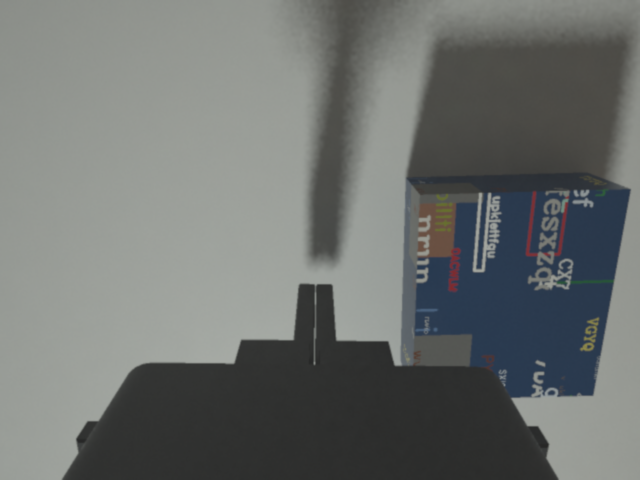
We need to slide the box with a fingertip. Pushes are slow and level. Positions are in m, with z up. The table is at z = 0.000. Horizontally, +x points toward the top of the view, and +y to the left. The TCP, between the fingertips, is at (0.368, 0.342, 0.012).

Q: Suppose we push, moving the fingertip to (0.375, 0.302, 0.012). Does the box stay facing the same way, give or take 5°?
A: Yes.
